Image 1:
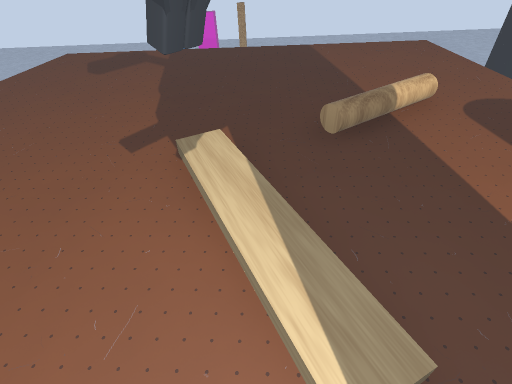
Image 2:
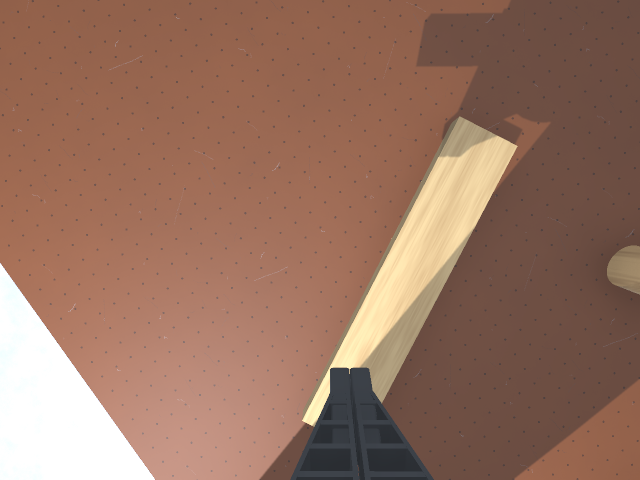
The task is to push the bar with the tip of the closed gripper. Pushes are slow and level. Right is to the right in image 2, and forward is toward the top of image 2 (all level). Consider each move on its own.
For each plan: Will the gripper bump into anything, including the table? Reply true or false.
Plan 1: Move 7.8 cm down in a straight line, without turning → false
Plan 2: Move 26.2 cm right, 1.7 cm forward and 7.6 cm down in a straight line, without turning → false
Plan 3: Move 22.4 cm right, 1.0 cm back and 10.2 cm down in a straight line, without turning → false
